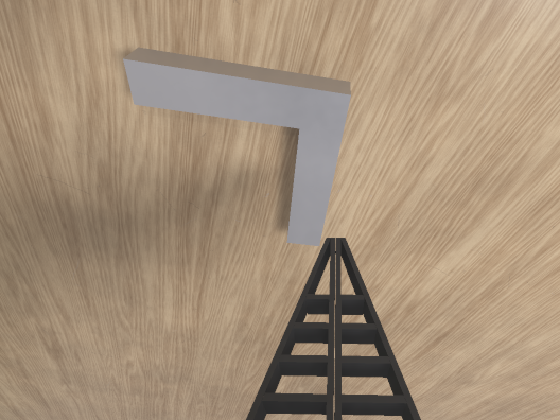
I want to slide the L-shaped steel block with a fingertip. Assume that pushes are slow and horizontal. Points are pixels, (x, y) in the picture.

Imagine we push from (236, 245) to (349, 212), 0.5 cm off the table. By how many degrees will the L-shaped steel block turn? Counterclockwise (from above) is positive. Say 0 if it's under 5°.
29
